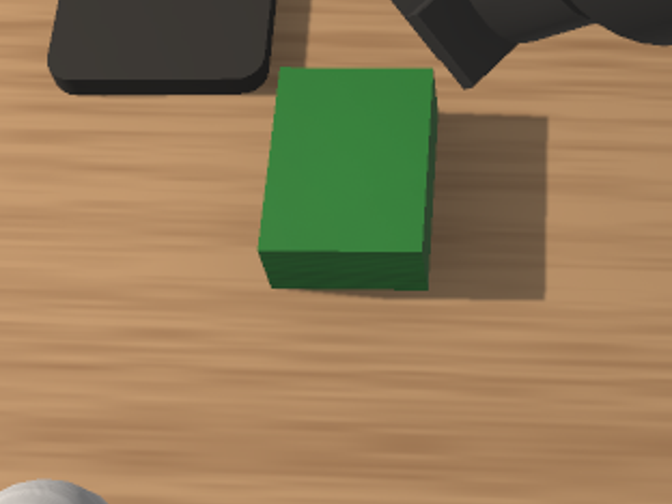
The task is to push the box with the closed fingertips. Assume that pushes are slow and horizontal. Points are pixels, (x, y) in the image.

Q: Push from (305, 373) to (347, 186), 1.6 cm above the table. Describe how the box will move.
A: It slides along with almost no turn.
